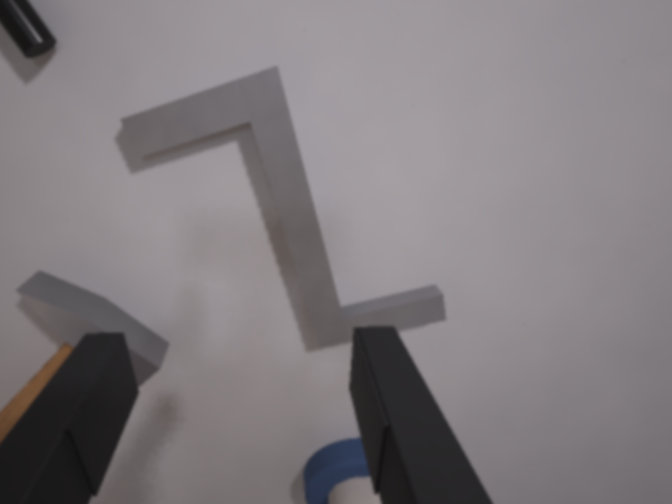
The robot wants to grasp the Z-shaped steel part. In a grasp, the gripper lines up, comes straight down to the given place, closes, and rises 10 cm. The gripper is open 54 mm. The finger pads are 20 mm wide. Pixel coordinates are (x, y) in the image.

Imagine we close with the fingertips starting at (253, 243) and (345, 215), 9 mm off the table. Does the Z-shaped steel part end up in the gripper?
Yes.
